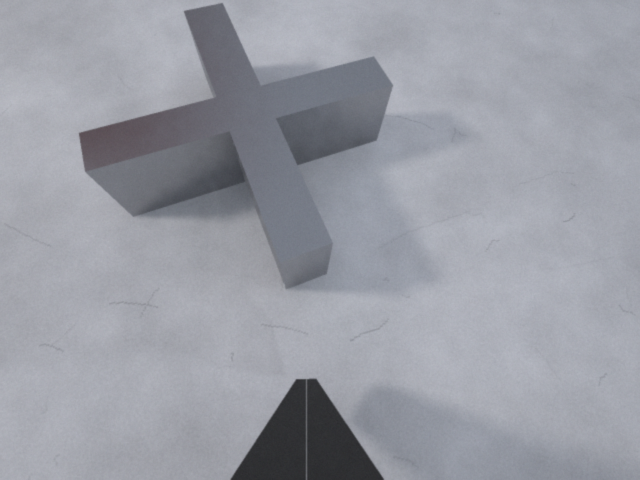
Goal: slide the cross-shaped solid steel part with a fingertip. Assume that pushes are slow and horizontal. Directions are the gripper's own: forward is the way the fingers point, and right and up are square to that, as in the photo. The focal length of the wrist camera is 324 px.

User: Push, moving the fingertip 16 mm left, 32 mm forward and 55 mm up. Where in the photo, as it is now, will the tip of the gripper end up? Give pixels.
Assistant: (265, 215)

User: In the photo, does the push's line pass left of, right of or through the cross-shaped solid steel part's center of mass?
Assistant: Through it

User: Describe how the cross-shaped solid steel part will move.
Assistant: It slides along with almost no turn.

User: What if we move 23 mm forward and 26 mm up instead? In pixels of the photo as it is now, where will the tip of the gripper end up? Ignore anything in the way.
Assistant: (306, 293)
